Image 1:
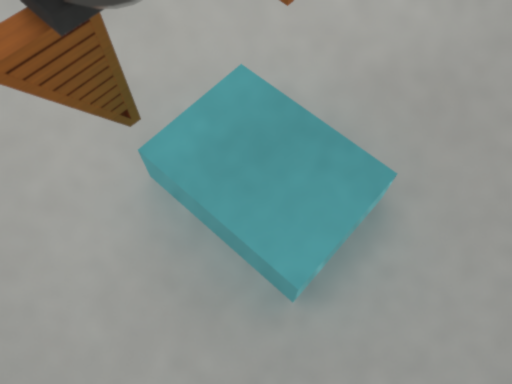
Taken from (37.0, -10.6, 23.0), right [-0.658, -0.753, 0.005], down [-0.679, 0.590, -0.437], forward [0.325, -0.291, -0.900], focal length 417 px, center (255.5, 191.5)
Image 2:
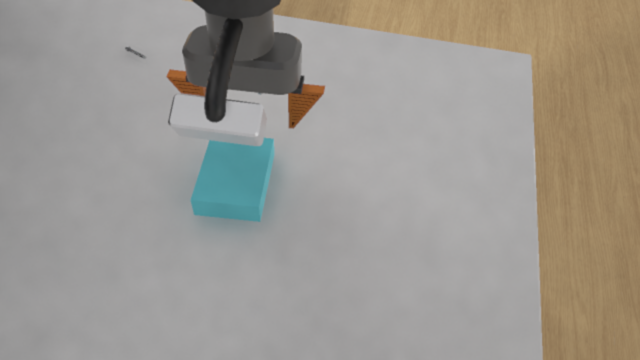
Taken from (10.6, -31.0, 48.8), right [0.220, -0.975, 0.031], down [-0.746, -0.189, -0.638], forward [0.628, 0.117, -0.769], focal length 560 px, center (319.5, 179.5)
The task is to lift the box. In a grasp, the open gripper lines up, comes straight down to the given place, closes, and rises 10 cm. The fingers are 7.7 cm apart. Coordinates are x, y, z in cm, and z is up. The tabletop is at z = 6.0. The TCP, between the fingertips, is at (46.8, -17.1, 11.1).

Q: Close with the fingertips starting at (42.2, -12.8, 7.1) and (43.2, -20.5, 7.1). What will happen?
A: It's held firmly, and lifts cleanly.
